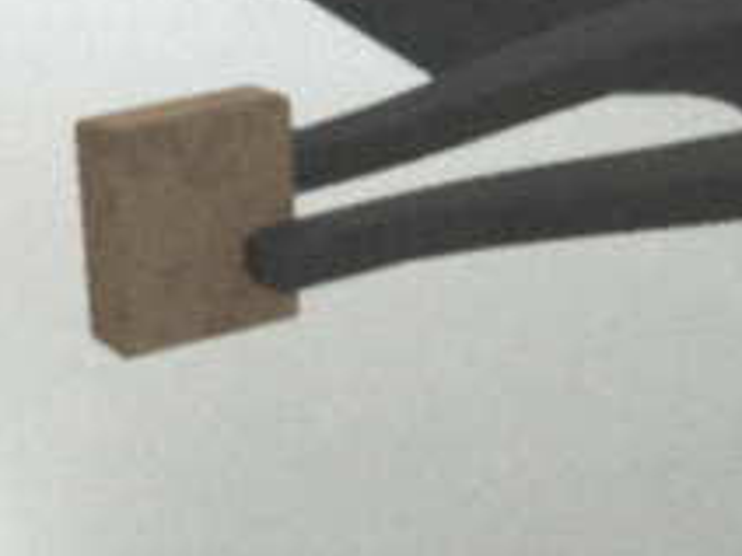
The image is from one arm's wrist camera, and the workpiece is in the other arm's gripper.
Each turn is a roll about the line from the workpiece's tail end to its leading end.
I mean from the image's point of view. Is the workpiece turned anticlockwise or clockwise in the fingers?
Anticlockwise
